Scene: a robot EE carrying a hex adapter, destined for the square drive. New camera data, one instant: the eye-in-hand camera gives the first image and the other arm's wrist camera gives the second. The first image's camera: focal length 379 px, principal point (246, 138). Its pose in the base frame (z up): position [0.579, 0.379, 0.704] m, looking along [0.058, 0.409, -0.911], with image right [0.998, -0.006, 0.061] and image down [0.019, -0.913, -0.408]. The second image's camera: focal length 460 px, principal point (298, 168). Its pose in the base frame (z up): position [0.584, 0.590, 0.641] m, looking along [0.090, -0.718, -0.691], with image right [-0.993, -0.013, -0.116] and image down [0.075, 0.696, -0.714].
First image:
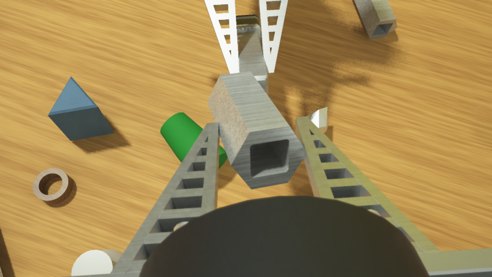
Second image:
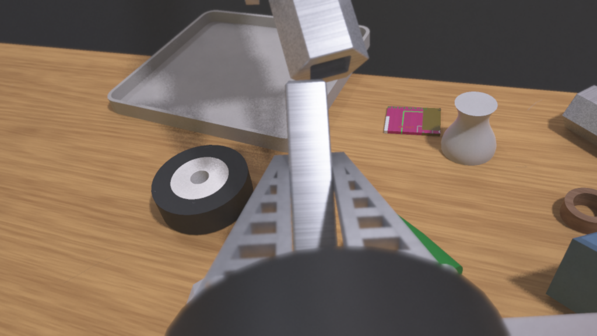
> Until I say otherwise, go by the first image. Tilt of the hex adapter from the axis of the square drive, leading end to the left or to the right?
left
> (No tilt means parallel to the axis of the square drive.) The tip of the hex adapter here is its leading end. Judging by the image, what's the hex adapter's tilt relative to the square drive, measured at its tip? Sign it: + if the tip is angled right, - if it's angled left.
-11.9°
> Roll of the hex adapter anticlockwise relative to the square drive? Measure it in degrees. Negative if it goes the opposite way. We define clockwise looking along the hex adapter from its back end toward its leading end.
-1.4
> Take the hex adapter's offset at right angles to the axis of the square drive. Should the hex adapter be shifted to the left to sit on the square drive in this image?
No
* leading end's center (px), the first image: (236, 97)
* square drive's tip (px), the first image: (254, 90)
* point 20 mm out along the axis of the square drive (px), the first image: (257, 111)
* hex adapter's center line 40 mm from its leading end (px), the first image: (261, 144)
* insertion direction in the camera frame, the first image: [-0.04, -0.52, 0.85]
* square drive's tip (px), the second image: (305, 85)
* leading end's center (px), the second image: (330, 68)
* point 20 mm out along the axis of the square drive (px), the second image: (301, 27)
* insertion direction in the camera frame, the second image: [0.05, 0.98, -0.20]
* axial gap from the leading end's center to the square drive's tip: 5 mm
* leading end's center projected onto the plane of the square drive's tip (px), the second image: (331, 84)
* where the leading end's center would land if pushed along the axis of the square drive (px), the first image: (236, 92)
